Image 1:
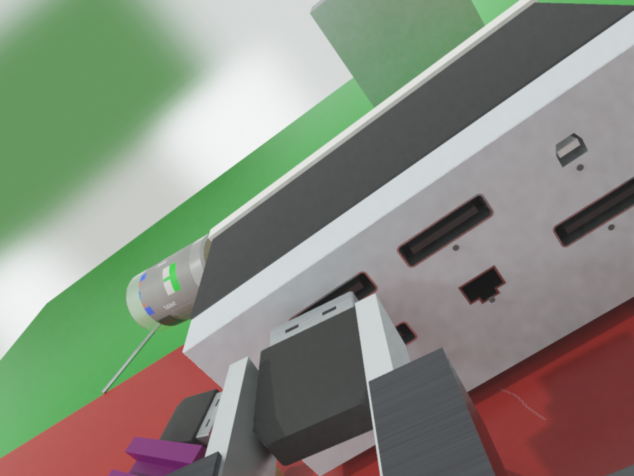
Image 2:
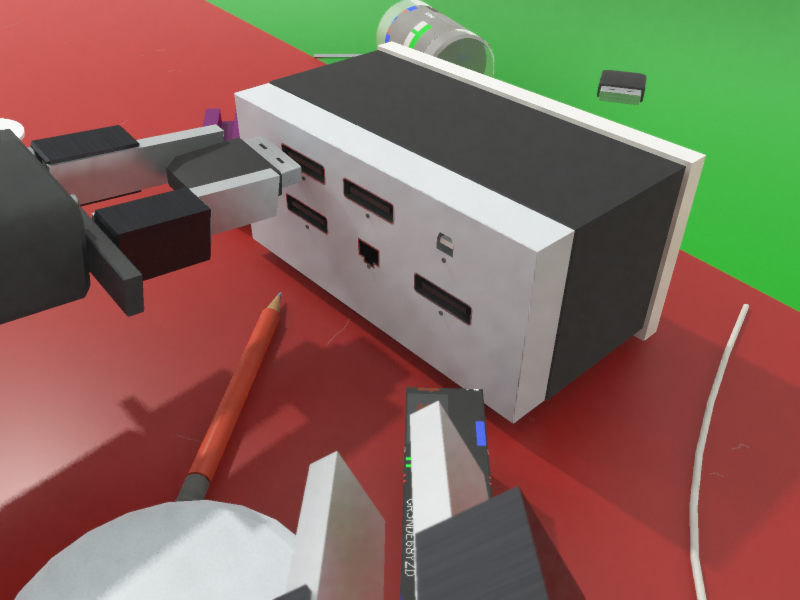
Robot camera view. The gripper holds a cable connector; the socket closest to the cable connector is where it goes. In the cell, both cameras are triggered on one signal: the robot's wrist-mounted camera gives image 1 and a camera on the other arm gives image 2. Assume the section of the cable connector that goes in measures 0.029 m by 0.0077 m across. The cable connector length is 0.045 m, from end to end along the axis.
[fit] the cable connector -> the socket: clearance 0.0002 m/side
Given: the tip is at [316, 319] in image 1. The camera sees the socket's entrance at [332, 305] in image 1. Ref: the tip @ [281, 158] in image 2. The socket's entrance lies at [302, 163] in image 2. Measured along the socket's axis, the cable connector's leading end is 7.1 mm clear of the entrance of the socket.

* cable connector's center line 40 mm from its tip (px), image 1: [321, 418]
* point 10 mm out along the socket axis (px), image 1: [335, 323]
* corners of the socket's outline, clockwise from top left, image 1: [288, 320], [363, 271], [377, 289], [303, 336]
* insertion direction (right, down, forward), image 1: [-0.06, -0.43, 0.90]
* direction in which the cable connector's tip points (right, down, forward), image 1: [-0.03, -0.45, 0.89]
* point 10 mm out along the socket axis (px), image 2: [283, 170]
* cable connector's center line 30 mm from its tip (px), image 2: [218, 179]
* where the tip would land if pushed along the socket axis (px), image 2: [295, 153]
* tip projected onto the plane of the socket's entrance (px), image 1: [314, 306]
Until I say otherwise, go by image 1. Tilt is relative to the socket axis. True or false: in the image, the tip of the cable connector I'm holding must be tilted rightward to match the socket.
False
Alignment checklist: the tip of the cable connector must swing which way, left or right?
left
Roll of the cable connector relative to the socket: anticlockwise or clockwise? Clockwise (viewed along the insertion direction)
clockwise
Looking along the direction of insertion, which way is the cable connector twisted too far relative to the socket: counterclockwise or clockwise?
clockwise
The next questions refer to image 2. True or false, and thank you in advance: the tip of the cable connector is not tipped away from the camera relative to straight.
True
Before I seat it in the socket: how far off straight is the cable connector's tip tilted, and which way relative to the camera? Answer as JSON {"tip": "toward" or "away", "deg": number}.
{"tip": "toward", "deg": 2}
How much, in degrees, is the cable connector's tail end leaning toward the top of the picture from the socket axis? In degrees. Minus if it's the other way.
1
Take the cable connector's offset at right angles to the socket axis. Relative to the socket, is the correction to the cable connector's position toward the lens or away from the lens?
Toward the lens
